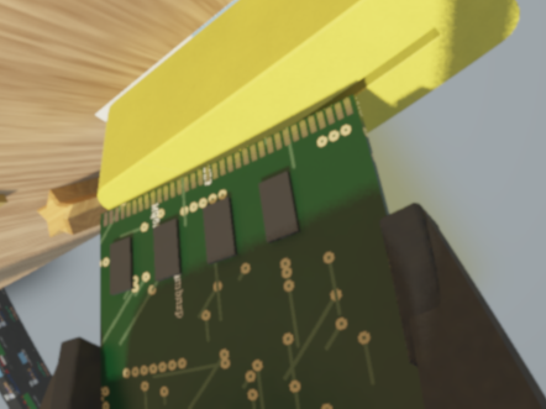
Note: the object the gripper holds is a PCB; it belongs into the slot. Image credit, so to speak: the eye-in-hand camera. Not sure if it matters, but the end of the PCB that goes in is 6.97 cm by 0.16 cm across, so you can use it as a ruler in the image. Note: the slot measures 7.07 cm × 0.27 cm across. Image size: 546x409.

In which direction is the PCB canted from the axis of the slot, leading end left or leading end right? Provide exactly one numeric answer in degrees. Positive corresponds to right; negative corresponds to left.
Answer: -1

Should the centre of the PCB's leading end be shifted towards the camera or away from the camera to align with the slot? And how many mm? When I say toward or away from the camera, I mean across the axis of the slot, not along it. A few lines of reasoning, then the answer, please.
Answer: Leading end at (212, 165), slot at (297, 127)
Gap along the axis ≈ 2.6 mm
Pushed straight in, it lands at (211, 155)
Its miss has a component of 16.8 px away from the camera
Scale that way ≈ 3.06 px/mm
Offset = 16.8 / 3.06 = 5.5 mm
=> 5.5 mm towards

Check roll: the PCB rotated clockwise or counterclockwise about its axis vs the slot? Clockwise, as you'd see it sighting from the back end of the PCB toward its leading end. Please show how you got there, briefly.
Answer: Across its leading end, its midline runs from (106, 212) to (348, 98)
Matched to the slot, that would run from (116, 216) to (340, 91)
So it's rolled about 5° clockwise
=> Clockwise

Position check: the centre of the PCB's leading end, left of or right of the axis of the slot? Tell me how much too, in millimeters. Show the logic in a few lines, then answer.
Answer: Leading end at (212, 165), slot at (297, 127)
Gap along the axis ≈ 2.6 mm
Pushed straight in, it lands at (211, 155)
Its miss has a component of 89.3 px left
Scale that way ≈ 4.69 px/mm
Offset = 89.3 / 4.69 = 19.0 mm
=> 19.0 mm left

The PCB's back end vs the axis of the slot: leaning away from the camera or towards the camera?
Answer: Away

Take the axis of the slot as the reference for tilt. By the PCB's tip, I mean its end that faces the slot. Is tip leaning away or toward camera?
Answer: toward

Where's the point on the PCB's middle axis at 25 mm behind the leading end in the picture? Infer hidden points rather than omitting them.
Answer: (223, 275)

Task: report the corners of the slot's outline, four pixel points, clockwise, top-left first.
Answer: (179, 198), (433, 28), (439, 36), (187, 202)

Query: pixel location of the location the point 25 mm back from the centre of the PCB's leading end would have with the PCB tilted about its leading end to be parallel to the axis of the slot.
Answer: (217, 267)

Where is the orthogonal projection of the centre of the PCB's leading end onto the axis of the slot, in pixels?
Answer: (299, 137)

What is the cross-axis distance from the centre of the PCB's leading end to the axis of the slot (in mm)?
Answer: 19.8
